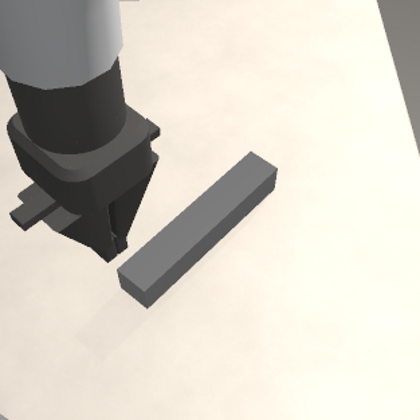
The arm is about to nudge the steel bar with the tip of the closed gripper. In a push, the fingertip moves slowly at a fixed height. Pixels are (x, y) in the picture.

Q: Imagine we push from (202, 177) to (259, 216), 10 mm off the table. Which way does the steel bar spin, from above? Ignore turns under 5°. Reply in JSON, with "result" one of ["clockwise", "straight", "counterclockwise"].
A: {"result": "clockwise"}
